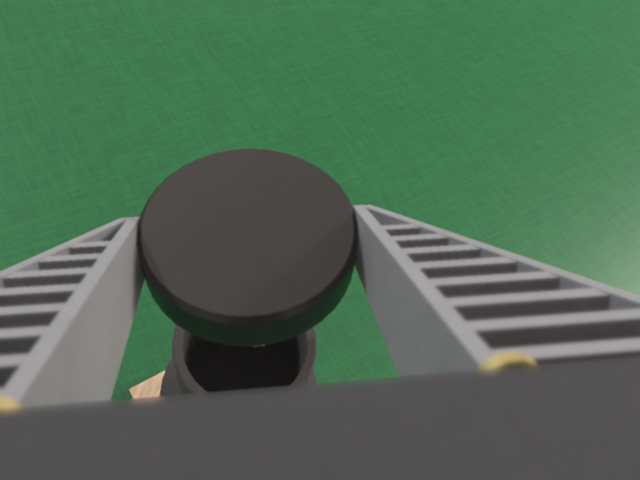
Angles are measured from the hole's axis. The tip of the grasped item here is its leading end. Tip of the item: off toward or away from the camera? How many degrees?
Toward, 5°
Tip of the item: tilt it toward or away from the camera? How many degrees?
Away, 5°
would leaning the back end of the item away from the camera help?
no
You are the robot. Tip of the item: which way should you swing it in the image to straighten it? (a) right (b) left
b
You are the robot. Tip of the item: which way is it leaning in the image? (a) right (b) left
a
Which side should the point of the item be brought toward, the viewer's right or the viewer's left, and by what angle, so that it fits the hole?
The viewer's left, 5°
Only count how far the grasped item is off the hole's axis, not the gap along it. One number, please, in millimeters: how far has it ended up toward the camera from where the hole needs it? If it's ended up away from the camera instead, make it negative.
-3.2 mm
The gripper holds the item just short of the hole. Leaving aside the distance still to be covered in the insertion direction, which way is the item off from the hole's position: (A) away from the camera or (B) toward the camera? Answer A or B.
A
